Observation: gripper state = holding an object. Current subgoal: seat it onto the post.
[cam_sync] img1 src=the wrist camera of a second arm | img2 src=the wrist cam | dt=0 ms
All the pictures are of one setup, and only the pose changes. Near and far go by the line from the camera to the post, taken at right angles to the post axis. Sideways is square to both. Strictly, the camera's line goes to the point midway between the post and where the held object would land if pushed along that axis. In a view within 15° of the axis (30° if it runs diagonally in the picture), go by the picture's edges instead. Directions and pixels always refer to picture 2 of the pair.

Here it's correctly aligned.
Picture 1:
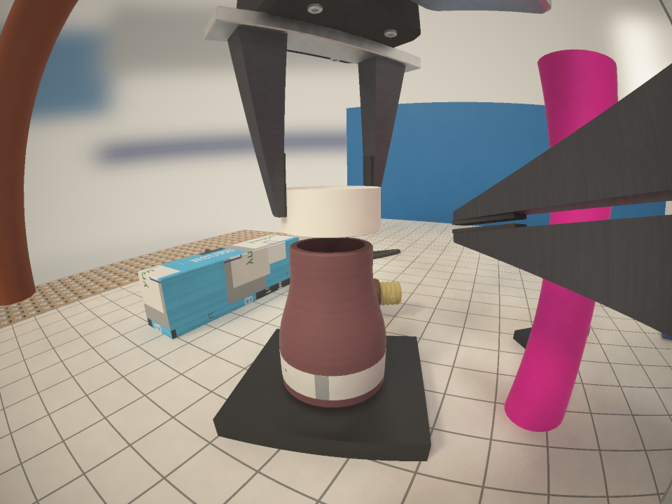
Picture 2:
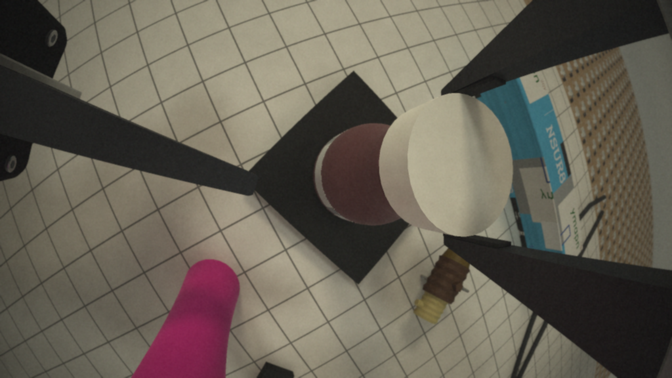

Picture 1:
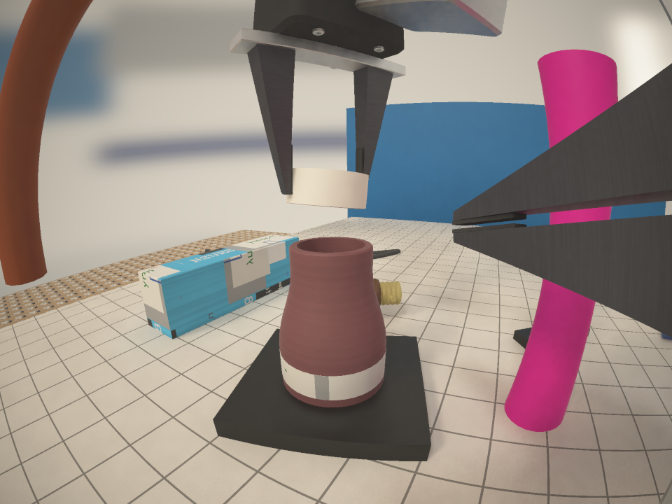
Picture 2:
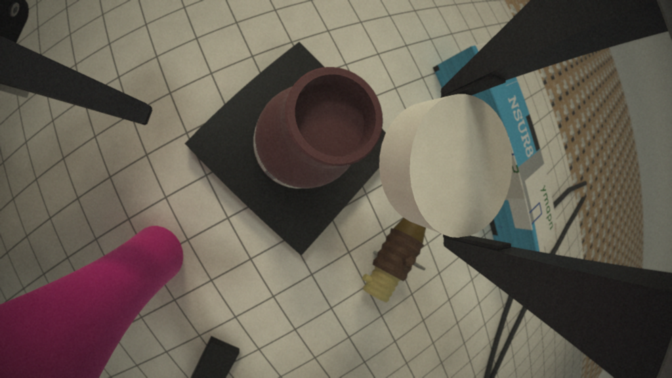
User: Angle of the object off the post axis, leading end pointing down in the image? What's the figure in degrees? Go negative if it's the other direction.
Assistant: -6
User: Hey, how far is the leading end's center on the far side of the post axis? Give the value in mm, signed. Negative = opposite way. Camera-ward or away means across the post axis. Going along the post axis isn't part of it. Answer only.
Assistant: +20
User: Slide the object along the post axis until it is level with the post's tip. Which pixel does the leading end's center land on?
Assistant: (411, 166)
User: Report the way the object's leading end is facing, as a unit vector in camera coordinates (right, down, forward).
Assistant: [-0.31, -0.11, 0.94]

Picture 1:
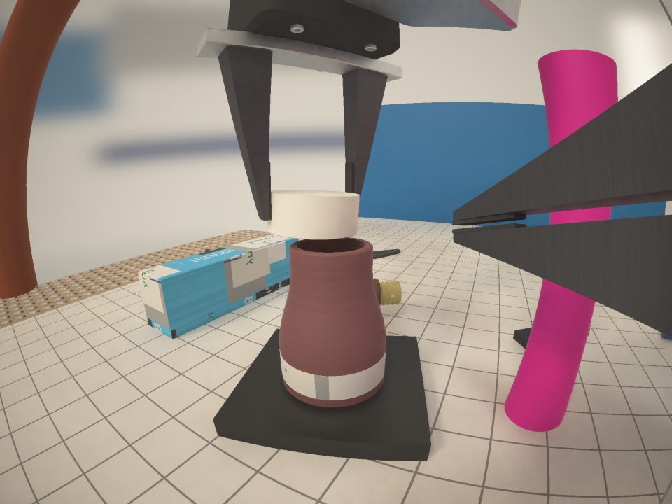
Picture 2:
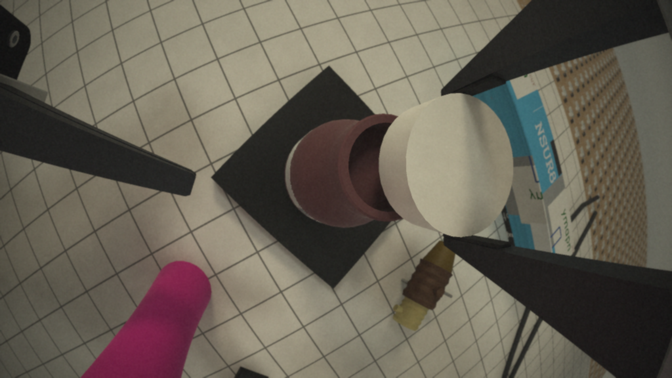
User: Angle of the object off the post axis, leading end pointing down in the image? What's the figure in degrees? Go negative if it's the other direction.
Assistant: -2
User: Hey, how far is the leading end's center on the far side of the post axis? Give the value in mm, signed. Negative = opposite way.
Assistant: +14
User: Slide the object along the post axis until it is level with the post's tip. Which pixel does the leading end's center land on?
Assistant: (427, 166)
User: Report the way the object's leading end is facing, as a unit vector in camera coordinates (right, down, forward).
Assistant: [-0.27, -0.05, 0.96]

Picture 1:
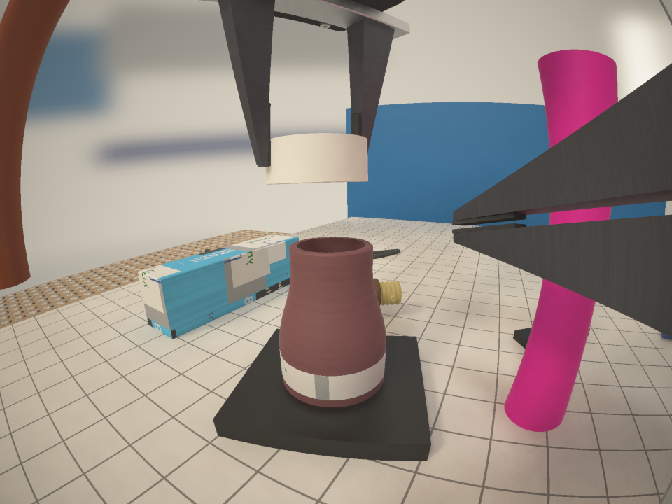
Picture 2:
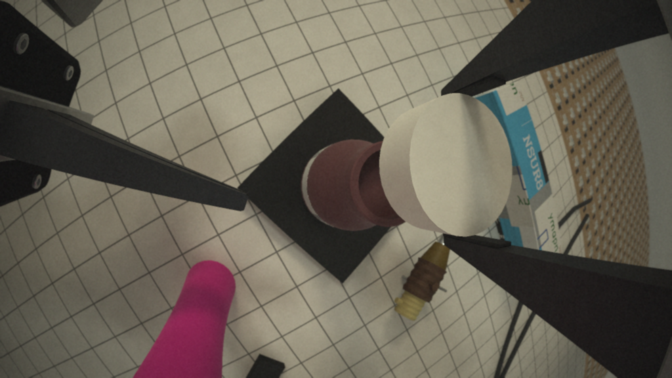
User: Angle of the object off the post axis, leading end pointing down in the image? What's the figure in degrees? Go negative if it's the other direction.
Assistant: 0
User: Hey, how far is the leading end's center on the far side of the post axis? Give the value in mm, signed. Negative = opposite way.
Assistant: +2
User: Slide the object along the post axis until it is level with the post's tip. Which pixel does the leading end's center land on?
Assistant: (396, 171)
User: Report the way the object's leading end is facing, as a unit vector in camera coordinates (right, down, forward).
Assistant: [-0.31, 0.00, 0.95]

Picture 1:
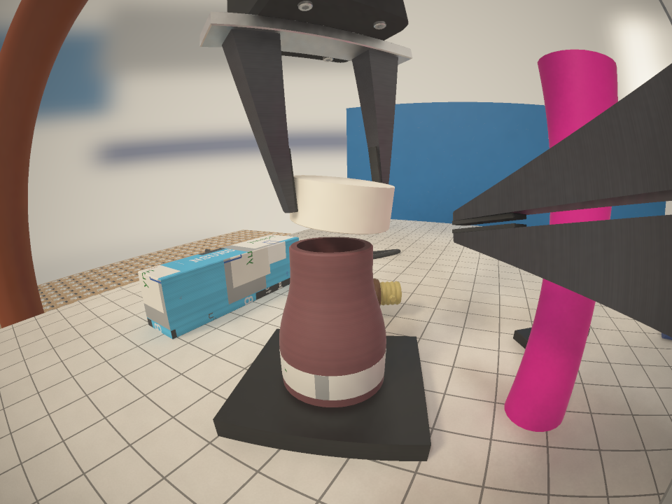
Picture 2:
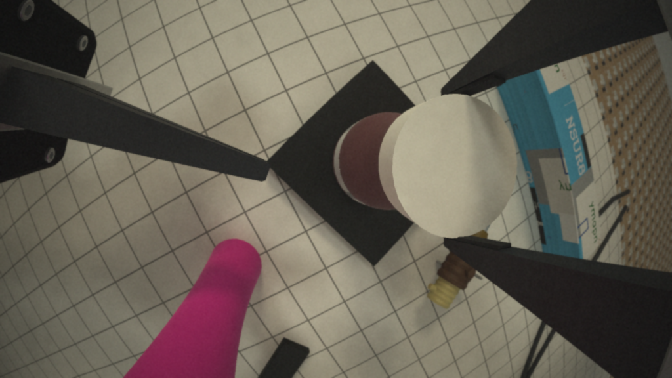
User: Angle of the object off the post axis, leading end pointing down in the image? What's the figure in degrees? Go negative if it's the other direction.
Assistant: -3
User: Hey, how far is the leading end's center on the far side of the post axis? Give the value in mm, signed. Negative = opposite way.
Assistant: -3
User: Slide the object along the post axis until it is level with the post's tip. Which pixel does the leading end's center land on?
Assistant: (424, 164)
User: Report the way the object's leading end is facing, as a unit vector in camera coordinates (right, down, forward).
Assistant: [-0.08, -0.12, 0.99]
